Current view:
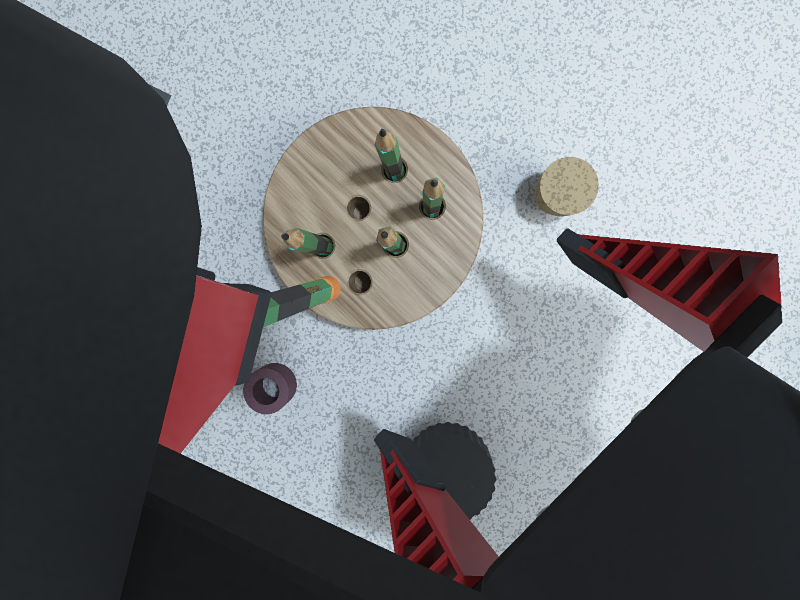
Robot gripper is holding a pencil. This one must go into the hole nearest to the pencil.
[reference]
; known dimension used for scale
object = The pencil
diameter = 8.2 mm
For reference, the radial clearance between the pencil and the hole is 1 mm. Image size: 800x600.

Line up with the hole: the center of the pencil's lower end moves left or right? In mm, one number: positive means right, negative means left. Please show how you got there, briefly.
Leading end at (329, 288), hole at (359, 282)
Gap along the axis ≈ 64.4 mm
Pushed straight in, it lands at (356, 283)
Its miss has a component of 3.2 px left
Scale that way ≈ 2.2 px/mm
Offset = 3.2 / 2.2 = 1.5 mm
=> +1.5
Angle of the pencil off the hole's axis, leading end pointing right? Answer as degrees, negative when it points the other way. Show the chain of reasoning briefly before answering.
Leading end at (329, 288)
30 mm back along its center line: (294, 300)
If it were straight, that would be at (308, 291)
The difference has a component of 14.8 px left
At about 3.66 px/mm, that's 14.8 / 3.66 = 4.0 mm
Its tail end leans asin(4.0 / 30) = 8° that way, so its leading end points right
=> +8
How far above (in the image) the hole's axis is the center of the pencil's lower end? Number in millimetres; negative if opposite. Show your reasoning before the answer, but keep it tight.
Leading end at (329, 288), hole at (359, 282)
Gap along the axis ≈ 64.4 mm
Pushed straight in, it lands at (356, 283)
Its miss has a component of 1.5 px down in the image
Scale that way ≈ 2.22 px/mm
Offset = 1.5 / 2.22 = 0.7 mm
=> -0.7
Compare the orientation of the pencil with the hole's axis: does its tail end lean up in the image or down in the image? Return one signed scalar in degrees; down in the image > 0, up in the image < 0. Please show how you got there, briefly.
Leading end at (329, 288)
30 mm back along its center line: (294, 300)
If it were straight, that would be at (308, 291)
The difference has a component of 8.6 px down in the image
At about 3.7 px/mm, that's 8.6 / 3.7 = 2.3 mm
Its tail end leans asin(2.3 / 30) = 4° that way, so its leading end points up in the image
=> +4
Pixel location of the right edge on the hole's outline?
(370, 282)
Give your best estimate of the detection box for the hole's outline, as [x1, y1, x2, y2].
[348, 270, 370, 293]
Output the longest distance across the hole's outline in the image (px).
23 px
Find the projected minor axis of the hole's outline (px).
22 px
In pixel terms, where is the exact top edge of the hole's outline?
(359, 270)
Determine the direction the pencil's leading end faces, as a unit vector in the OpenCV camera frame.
[0.19, -0.13, 0.97]
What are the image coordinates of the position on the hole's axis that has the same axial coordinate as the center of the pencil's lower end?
(333, 286)
